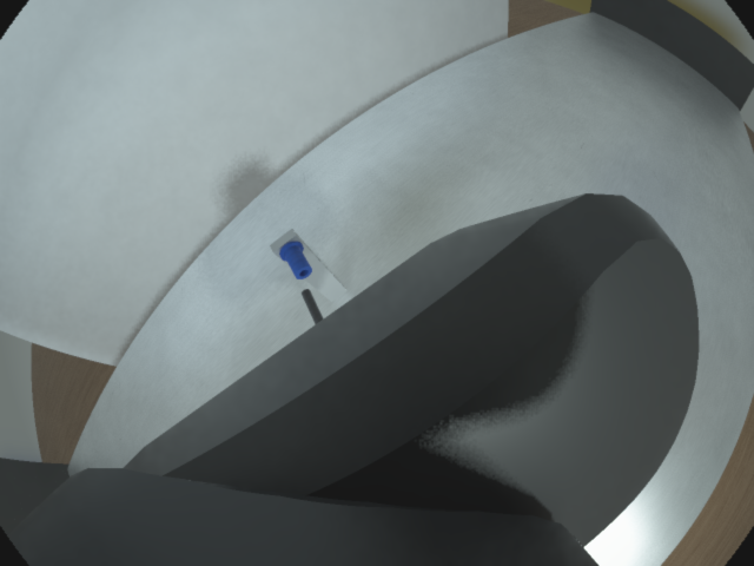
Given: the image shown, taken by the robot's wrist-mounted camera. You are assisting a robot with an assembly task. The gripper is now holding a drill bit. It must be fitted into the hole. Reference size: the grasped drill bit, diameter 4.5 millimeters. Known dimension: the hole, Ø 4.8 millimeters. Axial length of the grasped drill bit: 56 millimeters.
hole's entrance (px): (303, 273)
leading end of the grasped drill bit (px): (305, 291)
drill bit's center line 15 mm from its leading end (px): (318, 318)
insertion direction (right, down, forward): [-0.54, -0.73, 0.41]
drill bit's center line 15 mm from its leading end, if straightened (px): (320, 317)
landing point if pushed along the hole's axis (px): (296, 275)
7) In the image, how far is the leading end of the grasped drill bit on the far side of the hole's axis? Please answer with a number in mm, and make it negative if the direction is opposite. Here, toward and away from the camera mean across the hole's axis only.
-1.2
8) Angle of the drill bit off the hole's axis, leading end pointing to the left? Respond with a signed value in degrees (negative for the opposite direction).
-4
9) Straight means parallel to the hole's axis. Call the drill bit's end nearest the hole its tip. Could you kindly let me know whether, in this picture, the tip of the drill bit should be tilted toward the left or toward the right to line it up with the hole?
The tip should be tilted toward the left.
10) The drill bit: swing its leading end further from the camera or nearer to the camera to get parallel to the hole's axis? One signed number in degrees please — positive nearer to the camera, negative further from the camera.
-1
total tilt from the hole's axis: 4°
